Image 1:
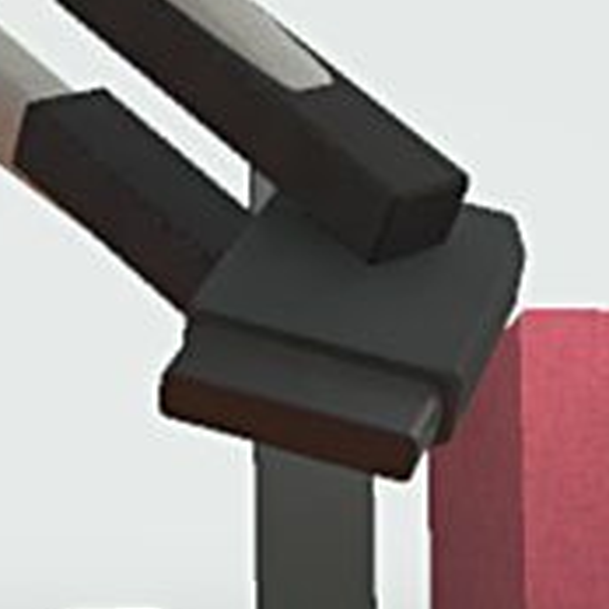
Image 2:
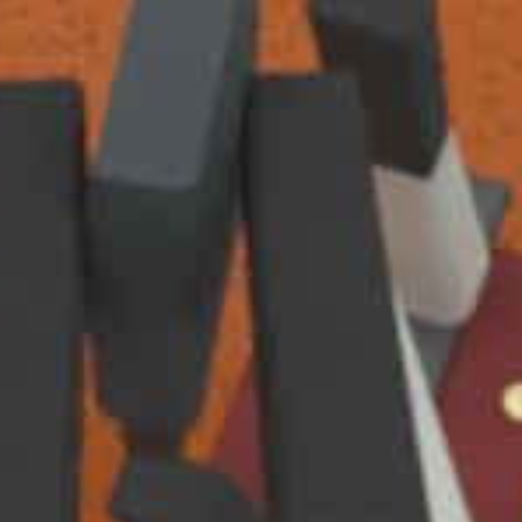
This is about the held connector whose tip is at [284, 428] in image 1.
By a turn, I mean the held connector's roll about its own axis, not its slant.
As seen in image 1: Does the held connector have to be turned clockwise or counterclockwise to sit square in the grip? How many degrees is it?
12° clockwise
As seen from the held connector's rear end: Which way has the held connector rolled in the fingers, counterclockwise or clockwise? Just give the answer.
clockwise
